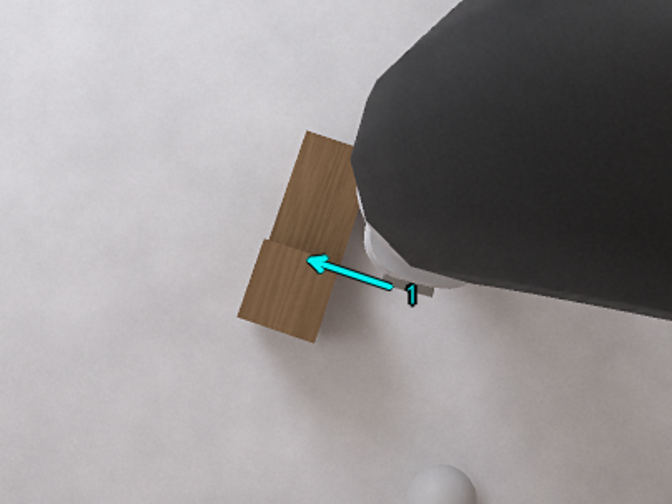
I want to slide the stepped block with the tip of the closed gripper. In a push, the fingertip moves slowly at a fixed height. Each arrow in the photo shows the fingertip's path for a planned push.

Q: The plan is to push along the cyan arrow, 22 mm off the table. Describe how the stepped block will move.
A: It slides along with almost no turn.
